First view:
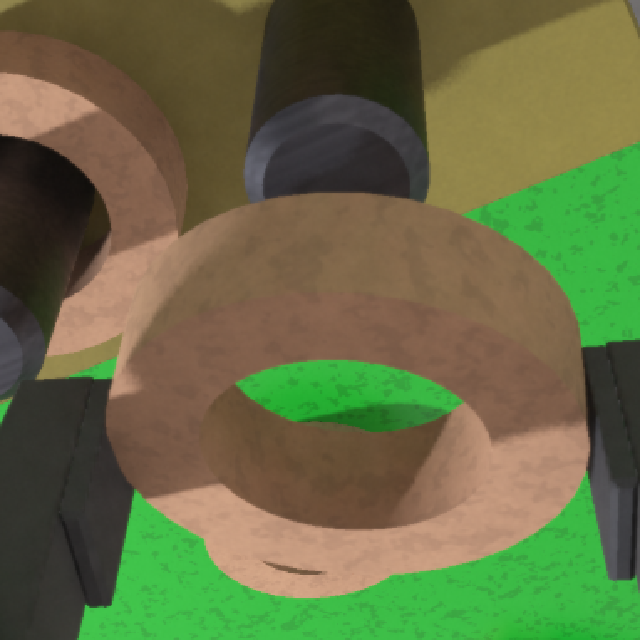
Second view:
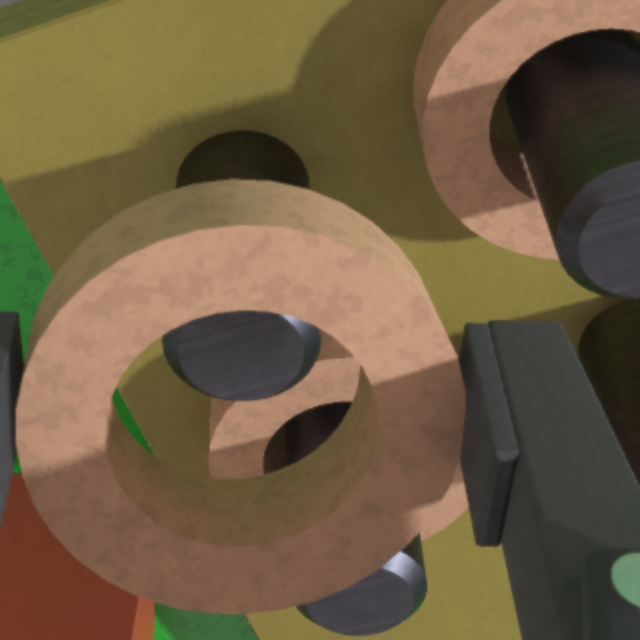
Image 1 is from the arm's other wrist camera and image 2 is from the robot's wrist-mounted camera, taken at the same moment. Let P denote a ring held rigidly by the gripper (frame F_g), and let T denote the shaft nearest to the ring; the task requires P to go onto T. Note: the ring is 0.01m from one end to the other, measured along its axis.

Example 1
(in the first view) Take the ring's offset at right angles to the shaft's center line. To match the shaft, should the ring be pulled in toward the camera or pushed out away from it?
Pulled in
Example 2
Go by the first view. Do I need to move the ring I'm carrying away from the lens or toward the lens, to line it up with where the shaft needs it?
I need to move it toward the lens.
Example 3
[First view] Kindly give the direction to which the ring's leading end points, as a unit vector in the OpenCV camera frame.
[0.08, -0.72, 0.69]
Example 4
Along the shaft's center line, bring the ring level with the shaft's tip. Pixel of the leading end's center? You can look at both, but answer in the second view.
(236, 287)
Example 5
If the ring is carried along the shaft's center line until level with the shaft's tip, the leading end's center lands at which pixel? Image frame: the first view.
(353, 266)
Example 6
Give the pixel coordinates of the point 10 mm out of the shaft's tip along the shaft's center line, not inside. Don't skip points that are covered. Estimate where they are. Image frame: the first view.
(334, 253)
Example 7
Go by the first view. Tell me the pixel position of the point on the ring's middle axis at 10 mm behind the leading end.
(344, 451)
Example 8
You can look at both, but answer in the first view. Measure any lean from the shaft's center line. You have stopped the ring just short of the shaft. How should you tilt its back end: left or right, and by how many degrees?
Right, 3°
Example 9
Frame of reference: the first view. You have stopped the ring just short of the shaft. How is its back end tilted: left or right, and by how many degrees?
Left, 3°
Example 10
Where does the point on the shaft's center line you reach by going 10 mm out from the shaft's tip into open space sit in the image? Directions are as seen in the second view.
(240, 422)
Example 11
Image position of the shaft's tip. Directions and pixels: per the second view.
(241, 353)
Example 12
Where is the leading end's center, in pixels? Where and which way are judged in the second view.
(234, 372)
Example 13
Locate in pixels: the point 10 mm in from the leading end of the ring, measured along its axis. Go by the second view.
(242, 433)
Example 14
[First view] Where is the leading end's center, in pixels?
(352, 352)
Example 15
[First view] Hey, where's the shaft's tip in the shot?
(336, 188)
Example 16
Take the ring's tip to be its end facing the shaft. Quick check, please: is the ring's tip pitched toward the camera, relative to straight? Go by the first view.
Yes
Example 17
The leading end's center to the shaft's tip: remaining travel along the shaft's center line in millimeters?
12 mm
